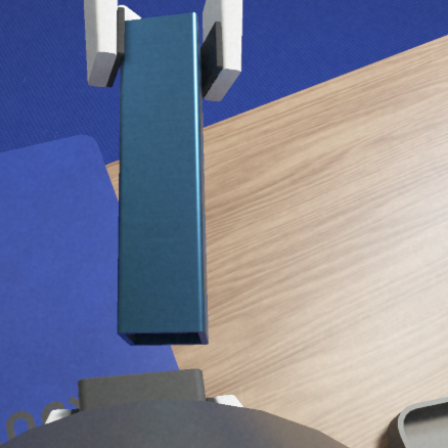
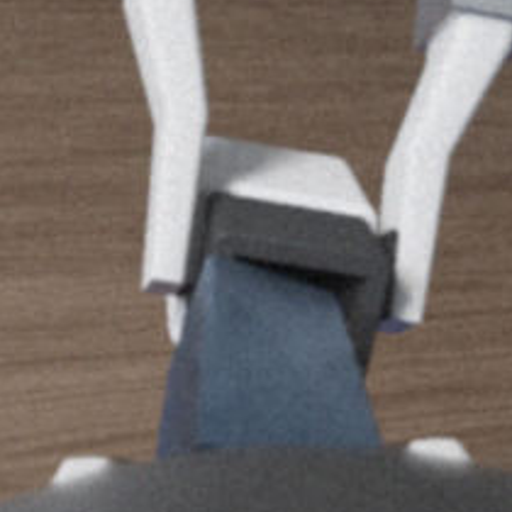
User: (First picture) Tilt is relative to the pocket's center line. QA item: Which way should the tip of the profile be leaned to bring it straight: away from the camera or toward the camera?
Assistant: The tip should be leaned 6.6° toward the camera.
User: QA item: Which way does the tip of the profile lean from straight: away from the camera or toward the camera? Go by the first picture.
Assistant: The tip leans 6.6° away from the camera.
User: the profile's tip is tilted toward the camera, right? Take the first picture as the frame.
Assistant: no
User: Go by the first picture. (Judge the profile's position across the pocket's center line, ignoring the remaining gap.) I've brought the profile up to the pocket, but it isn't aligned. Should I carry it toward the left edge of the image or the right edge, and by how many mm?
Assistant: The left edge, 6.8 mm
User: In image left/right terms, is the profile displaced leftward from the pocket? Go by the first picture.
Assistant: No
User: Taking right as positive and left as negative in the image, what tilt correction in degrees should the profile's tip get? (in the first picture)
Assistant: 5.6°
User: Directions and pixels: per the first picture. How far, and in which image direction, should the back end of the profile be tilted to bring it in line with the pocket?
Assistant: 5.6° to the left
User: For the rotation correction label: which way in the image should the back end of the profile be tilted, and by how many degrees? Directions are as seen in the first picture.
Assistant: Left, 5.6°
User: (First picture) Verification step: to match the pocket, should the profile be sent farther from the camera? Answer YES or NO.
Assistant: YES
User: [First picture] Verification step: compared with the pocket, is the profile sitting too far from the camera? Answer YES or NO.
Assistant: NO
